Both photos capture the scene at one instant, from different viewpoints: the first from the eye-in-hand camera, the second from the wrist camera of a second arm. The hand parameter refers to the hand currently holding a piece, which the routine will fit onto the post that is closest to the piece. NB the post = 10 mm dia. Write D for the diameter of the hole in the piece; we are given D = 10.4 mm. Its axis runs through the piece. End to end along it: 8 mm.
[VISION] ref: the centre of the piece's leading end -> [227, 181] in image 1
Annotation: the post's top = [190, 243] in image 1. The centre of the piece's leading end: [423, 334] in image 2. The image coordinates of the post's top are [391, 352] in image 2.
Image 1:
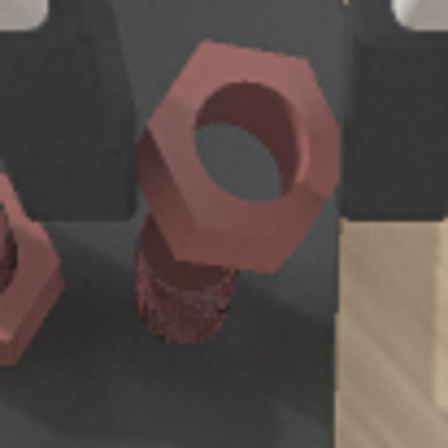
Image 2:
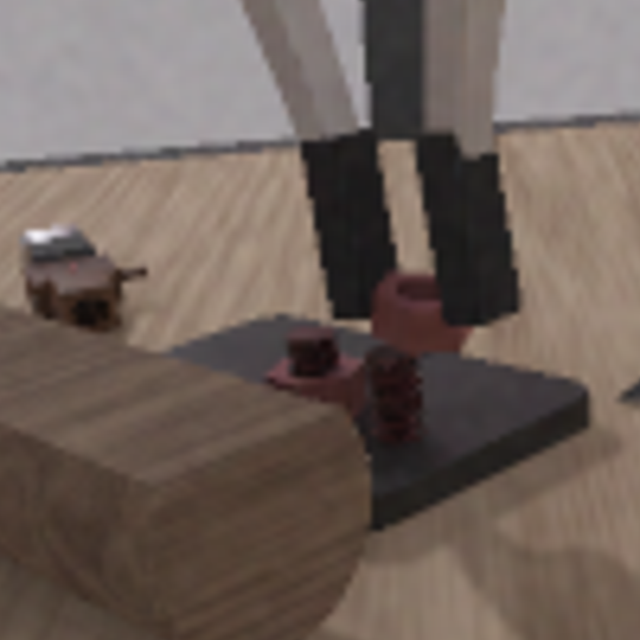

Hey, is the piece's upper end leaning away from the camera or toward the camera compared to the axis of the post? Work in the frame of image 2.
toward

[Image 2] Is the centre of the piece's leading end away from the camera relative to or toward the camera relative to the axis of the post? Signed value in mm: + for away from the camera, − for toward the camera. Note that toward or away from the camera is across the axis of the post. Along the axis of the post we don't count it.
+1.2

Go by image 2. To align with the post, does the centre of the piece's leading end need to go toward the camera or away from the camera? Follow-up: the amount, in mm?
toward, 1.2 mm

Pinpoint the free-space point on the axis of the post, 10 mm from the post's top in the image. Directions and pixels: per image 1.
[196, 200]

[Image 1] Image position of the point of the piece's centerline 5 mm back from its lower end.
[241, 158]

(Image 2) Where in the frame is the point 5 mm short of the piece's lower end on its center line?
[424, 308]

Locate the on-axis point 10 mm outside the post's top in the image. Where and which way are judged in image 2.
[385, 297]

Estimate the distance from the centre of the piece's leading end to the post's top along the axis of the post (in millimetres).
2.3 mm

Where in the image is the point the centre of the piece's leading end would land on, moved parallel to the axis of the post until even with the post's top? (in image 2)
[424, 346]

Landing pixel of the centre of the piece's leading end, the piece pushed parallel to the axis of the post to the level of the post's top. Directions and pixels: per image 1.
[225, 190]
